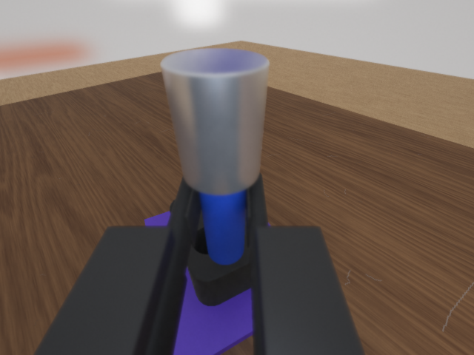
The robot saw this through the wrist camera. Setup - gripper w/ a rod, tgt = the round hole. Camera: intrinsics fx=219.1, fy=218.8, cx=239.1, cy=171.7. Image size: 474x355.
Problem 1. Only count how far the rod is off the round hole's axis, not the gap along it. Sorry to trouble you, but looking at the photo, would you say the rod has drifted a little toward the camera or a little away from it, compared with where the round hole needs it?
toward

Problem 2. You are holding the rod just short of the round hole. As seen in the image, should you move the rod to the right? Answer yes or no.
No

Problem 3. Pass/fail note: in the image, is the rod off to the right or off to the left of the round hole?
Off to the right
